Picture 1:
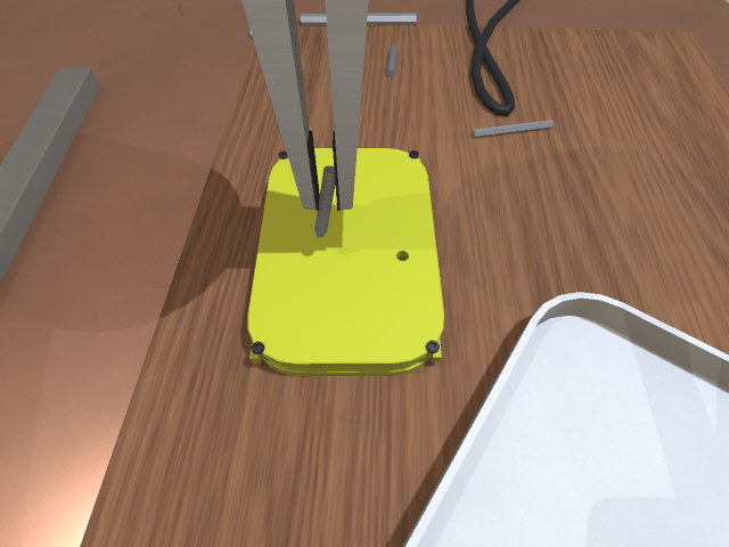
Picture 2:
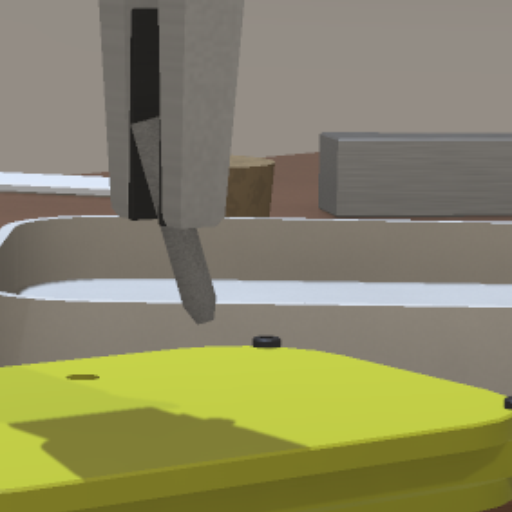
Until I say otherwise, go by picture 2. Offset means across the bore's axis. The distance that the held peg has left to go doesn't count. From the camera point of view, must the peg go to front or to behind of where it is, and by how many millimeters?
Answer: To behind, 26.5 mm
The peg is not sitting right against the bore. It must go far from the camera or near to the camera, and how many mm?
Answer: Far from the camera, by 26.5 mm.
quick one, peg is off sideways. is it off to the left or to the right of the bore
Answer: to the right
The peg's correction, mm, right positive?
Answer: -16.9 mm
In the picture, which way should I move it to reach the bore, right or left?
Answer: left
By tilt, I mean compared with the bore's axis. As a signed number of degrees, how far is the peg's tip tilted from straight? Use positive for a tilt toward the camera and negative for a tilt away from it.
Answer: +3°
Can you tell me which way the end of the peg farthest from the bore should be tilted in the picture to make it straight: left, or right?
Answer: Right
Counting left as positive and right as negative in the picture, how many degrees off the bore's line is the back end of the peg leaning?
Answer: 17°
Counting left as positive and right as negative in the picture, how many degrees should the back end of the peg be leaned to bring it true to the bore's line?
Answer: -17°
